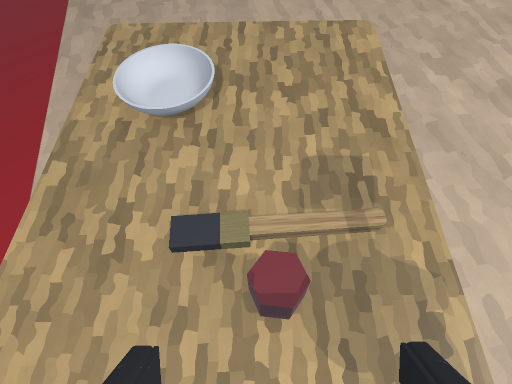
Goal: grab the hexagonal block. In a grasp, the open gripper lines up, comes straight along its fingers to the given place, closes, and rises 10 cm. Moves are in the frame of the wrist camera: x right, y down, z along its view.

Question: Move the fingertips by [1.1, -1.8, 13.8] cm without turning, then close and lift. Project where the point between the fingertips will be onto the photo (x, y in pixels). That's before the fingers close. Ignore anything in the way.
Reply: [280, 244]

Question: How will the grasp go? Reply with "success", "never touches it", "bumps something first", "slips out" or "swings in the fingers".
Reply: slips out

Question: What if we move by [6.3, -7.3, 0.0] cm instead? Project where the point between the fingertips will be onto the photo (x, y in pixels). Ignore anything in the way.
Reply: [462, 149]

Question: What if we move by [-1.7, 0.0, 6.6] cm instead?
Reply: [240, 298]

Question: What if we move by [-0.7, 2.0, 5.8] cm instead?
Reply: [257, 342]
